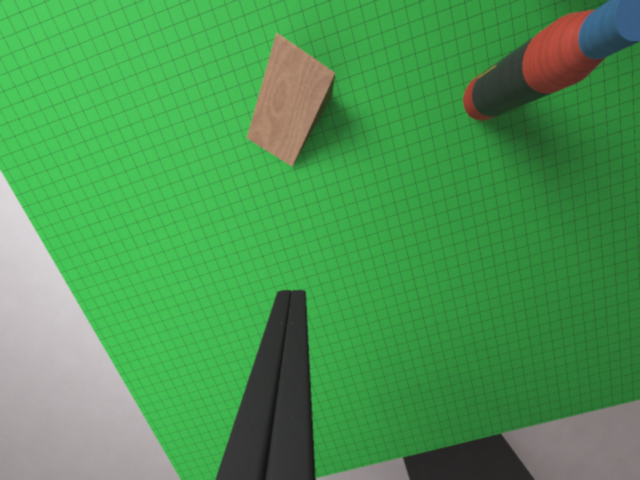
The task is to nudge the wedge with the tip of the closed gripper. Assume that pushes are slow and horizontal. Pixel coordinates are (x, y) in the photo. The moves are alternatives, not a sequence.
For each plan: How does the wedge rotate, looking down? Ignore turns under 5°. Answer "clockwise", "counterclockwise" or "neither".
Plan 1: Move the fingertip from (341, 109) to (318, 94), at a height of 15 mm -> counterclockwise
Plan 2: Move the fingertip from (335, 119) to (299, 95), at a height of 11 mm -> counterclockwise
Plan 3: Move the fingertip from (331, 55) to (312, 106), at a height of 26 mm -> clockwise
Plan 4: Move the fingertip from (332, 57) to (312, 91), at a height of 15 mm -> clockwise
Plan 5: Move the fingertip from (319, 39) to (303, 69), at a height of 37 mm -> neither
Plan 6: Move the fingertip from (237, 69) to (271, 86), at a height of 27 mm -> neither
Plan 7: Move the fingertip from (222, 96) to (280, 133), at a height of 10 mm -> counterclockwise
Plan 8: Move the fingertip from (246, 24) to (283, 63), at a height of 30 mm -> clockwise
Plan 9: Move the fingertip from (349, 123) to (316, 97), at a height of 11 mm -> counterclockwise
